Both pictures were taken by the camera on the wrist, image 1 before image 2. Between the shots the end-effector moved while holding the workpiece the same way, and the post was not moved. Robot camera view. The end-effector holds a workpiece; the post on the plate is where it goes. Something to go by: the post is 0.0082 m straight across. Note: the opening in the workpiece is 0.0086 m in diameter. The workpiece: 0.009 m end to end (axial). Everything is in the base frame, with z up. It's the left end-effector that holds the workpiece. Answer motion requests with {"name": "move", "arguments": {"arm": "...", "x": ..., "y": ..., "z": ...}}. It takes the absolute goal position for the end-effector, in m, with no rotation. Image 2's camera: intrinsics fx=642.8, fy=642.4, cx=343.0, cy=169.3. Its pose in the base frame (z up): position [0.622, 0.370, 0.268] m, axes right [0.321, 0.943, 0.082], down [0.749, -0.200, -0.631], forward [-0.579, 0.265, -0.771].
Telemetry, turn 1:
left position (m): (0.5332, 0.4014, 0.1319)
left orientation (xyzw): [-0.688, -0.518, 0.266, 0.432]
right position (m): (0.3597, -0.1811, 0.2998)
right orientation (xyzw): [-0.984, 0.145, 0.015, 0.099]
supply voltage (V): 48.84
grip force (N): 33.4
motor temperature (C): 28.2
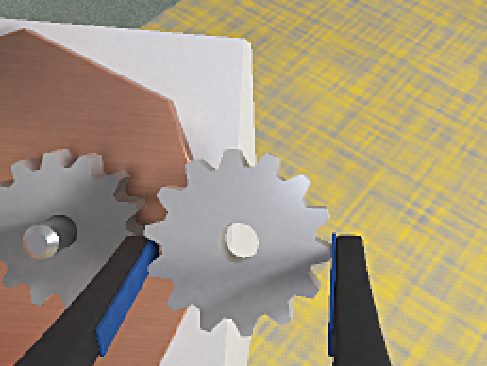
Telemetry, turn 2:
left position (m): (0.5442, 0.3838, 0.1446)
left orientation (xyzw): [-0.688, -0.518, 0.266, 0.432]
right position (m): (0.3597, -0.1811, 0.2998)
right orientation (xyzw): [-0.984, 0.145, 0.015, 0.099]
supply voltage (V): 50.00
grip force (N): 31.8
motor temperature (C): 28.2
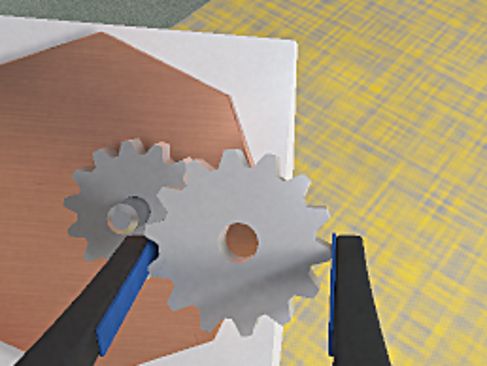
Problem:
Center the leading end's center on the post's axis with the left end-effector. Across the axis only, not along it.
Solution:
{"name": "move", "arguments": {"arm": "left", "x": 0.5341, "y": 0.3503, "z": 0.1422}}

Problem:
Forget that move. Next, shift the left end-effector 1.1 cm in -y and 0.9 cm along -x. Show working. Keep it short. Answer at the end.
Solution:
Now at (0.5442, 0.3838, 0.1446)
Move by (-0.0090, -0.0110, 0.0000)
x: 0.5442 - 0.0090 = 0.5352
y: 0.3838 - 0.0110 = 0.3728
z: 0.1446 + 0.0000 = 0.1446
So: {"name": "move", "arguments": {"arm": "left", "x": 0.5352, "y": 0.3728, "z": 0.1446}}
